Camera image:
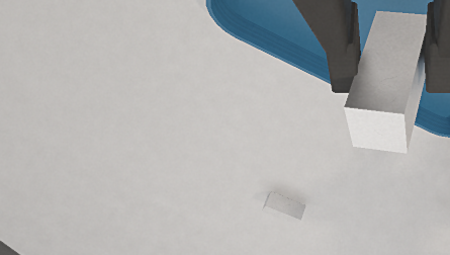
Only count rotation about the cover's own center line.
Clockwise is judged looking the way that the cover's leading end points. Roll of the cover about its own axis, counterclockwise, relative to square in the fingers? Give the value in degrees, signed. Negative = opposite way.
-12

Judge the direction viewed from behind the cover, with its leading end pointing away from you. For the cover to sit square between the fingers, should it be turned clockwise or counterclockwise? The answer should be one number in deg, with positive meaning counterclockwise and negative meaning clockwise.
12

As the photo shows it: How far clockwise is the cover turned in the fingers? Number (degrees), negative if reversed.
12
